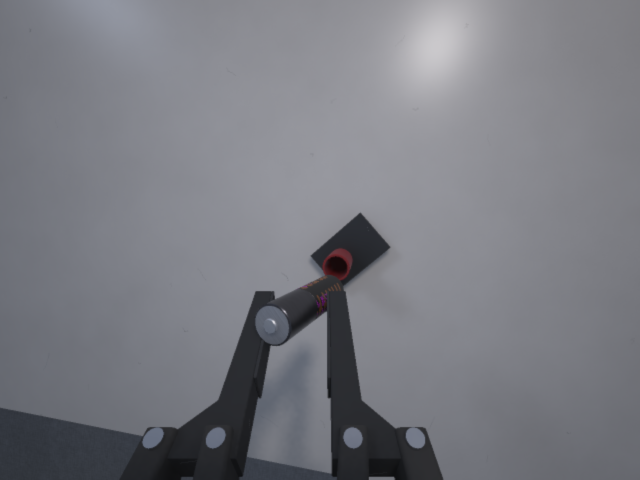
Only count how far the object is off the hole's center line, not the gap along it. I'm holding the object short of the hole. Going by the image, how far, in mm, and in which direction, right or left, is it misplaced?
2 mm, right

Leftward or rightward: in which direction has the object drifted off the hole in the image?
Rightward

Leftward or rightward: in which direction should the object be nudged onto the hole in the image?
Leftward

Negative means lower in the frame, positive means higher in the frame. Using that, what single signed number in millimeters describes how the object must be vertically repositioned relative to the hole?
+3 mm

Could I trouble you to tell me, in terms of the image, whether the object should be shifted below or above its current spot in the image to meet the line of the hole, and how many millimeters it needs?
Above, 3 mm

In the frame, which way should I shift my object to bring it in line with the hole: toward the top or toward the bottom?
top

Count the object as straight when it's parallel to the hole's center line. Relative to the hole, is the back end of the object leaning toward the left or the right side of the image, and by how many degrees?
Toward the left side, 15 degrees
